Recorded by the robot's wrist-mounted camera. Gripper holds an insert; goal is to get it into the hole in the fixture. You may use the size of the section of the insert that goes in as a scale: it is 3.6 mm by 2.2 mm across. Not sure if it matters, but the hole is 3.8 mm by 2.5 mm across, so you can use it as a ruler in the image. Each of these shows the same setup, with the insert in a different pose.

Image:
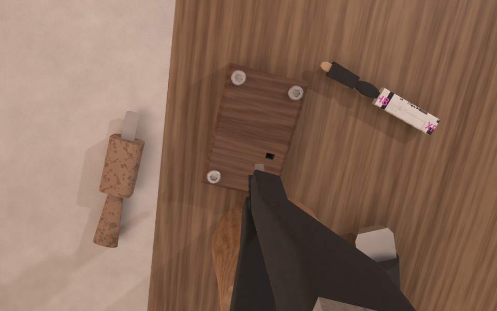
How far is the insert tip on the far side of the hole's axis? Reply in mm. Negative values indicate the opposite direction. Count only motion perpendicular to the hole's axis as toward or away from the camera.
-3
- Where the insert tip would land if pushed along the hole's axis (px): (256, 153)

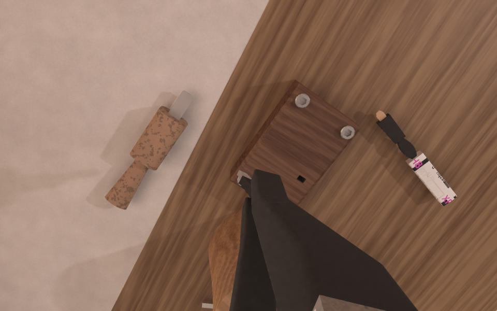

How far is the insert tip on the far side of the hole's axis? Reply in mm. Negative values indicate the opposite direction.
-19
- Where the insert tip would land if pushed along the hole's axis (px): (242, 152)

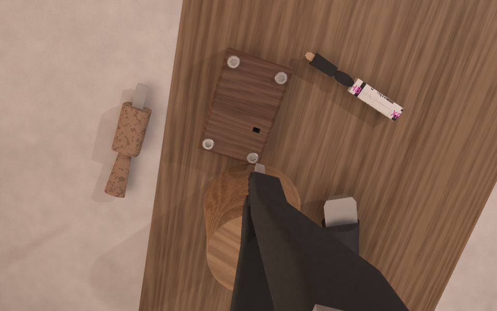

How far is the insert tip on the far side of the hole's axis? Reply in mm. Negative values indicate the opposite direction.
0
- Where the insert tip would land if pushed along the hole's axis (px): (256, 130)

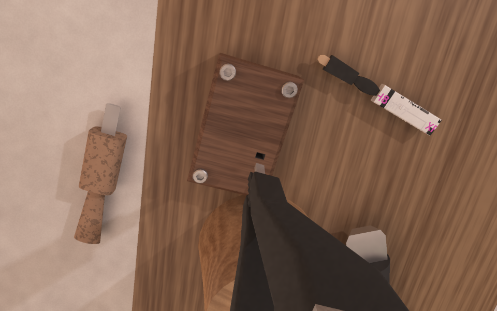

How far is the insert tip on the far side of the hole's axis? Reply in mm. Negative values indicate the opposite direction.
0
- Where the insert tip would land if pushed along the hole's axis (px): (257, 155)

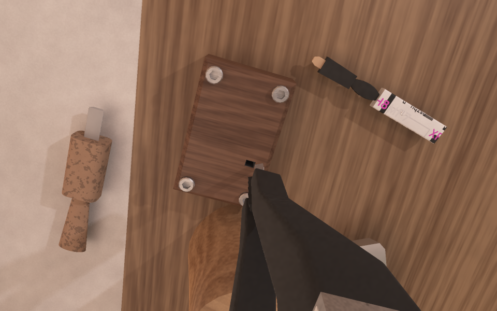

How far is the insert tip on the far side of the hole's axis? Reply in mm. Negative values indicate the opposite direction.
0
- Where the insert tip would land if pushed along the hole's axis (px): (259, 163)

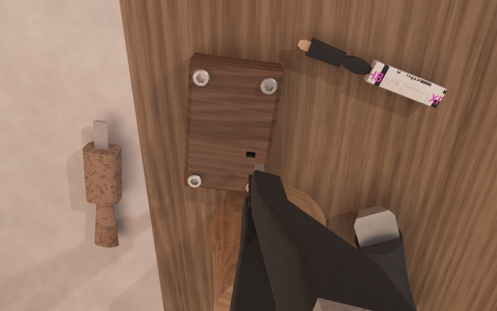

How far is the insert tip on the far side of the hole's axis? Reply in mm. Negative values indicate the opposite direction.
1
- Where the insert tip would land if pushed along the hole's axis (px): (259, 155)

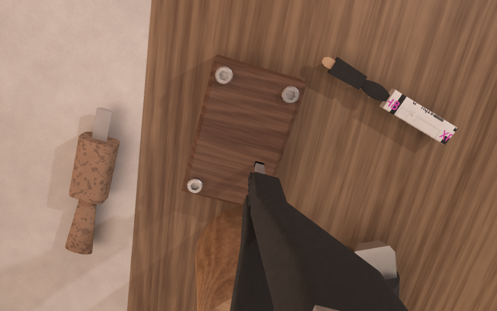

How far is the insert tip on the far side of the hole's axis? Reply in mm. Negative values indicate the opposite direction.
0
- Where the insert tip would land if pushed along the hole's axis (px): (259, 165)

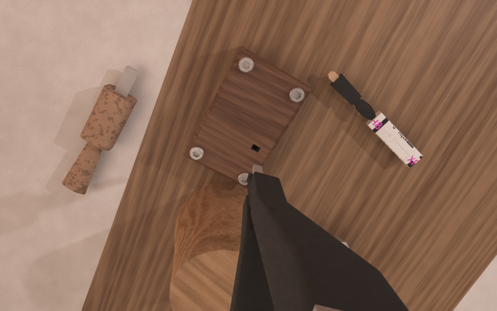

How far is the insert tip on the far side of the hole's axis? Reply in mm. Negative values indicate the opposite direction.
0
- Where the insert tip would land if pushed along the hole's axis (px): (255, 148)
